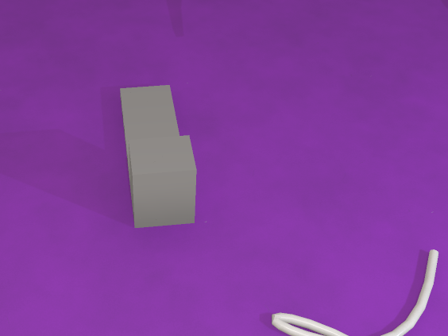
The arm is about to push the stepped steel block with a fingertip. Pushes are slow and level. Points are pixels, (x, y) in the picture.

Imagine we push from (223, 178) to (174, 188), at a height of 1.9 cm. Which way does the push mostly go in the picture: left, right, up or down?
left

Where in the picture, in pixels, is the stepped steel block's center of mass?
(157, 162)

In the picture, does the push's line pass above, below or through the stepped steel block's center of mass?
Below it

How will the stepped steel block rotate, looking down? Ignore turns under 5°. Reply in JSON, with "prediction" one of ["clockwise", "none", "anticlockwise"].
{"prediction": "clockwise"}
